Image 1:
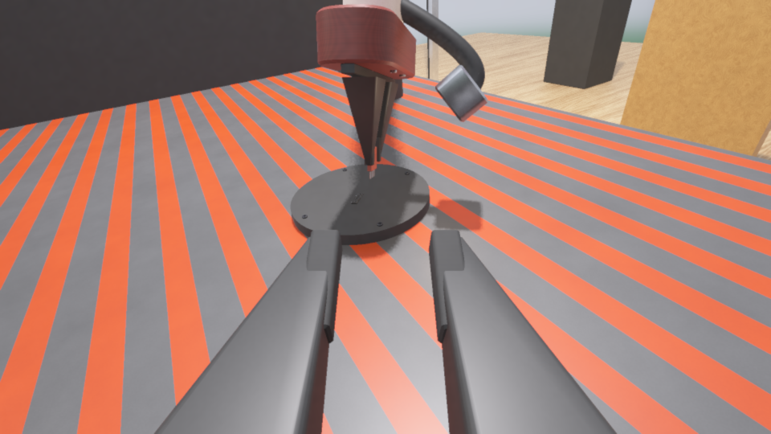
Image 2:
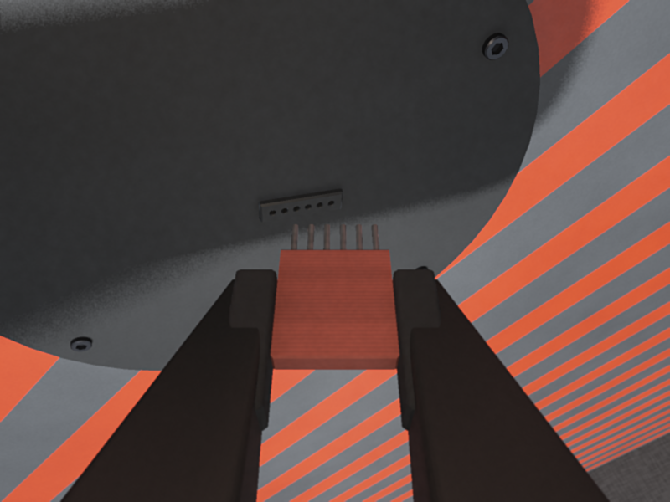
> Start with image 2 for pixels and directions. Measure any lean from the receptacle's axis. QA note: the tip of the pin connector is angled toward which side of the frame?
Right
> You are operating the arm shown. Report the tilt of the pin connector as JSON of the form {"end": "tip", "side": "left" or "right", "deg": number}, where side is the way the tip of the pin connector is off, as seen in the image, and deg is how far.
{"end": "tip", "side": "right", "deg": 16}
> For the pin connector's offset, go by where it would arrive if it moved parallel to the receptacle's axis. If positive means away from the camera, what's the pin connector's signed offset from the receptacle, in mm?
-15 mm
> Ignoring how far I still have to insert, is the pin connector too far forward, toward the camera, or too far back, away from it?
It's too far forward.
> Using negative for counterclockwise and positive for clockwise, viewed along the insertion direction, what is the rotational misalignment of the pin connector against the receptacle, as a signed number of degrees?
-4°
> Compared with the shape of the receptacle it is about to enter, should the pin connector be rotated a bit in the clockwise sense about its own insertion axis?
Yes
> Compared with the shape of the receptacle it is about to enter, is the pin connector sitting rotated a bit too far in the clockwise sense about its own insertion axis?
No
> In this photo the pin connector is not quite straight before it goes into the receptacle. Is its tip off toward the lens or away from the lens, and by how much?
Away from the lens, 6°
